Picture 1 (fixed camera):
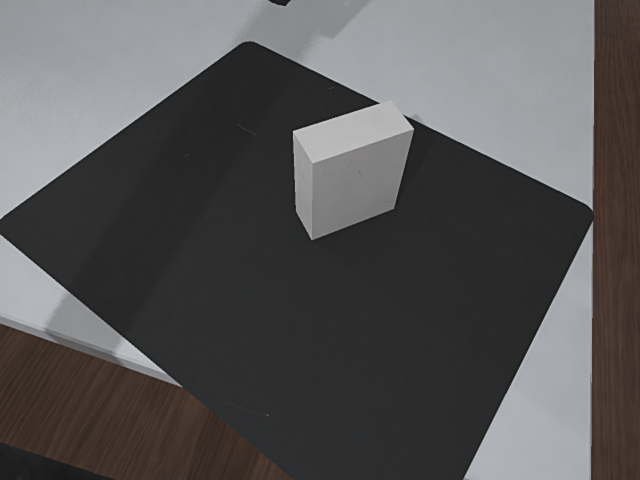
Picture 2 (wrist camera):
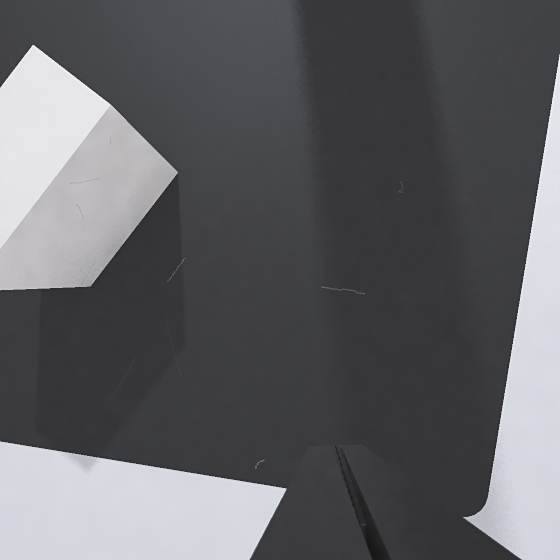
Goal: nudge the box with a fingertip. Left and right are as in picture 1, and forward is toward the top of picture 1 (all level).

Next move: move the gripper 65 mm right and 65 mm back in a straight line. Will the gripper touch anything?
No
